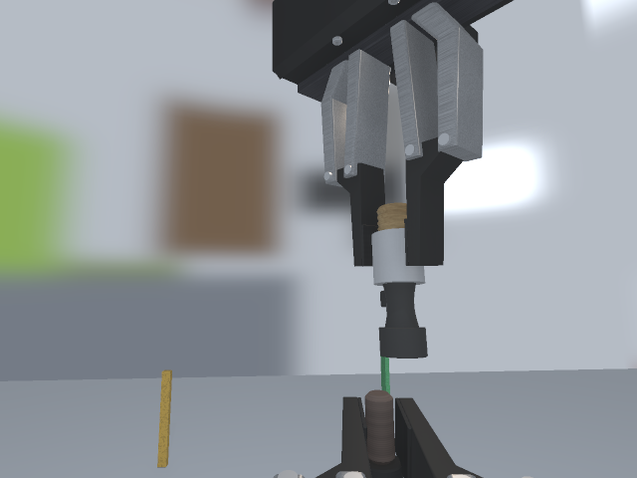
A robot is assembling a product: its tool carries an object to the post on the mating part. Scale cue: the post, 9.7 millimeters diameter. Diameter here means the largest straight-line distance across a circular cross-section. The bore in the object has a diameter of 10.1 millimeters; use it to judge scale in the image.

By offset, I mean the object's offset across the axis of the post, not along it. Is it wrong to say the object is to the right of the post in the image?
No

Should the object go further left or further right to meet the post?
left

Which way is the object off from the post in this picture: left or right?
right

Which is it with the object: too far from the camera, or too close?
Too far from the camera, 30.8 mm.

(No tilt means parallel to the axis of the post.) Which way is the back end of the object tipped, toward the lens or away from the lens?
Away from the lens
